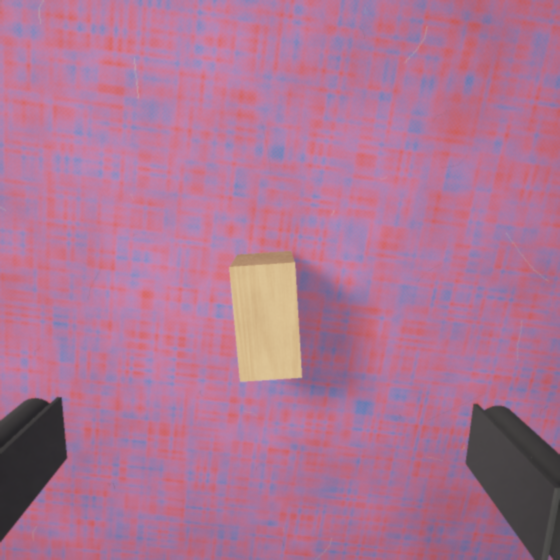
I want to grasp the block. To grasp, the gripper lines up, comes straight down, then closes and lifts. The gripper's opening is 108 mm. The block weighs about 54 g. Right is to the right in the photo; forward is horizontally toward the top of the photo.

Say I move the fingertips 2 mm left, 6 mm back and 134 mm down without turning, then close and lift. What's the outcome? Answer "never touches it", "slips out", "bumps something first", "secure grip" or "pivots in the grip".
secure grip

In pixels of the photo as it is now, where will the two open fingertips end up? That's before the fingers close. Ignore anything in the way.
(177, 309) and (358, 313)

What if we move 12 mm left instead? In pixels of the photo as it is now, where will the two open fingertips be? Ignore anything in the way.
(19, 427) and (424, 434)

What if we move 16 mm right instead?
(127, 427) and (528, 433)
